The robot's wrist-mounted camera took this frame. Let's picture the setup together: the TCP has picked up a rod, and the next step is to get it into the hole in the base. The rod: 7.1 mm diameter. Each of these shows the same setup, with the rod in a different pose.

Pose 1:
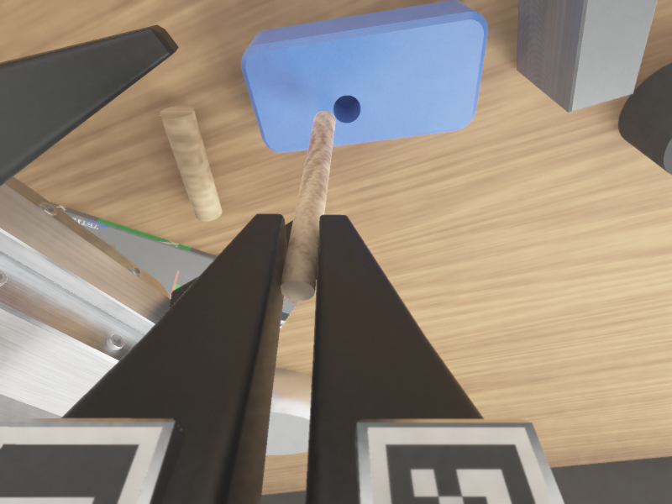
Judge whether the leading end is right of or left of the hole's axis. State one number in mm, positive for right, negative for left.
-8
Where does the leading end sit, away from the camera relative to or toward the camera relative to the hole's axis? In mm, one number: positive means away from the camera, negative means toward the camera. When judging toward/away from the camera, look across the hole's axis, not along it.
0
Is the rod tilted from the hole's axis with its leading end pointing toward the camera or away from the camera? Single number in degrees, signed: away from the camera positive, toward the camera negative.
-5
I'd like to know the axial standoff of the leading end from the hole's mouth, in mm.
9 mm

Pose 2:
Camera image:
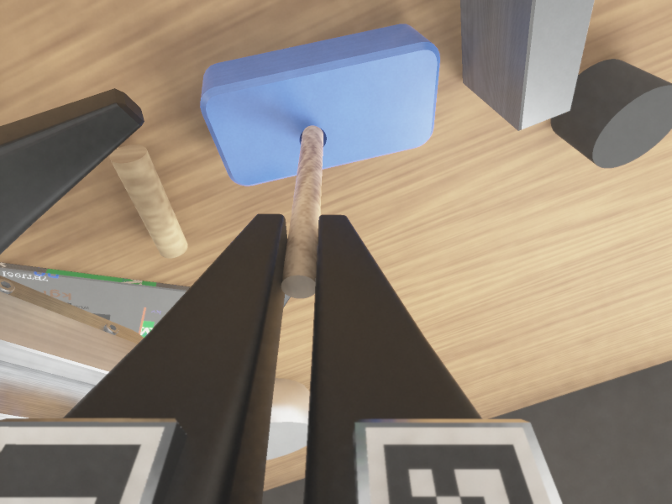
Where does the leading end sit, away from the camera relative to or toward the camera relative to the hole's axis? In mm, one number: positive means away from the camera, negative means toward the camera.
-2
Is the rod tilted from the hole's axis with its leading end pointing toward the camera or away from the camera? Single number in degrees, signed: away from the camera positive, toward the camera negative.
6
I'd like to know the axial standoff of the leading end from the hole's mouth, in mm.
2 mm
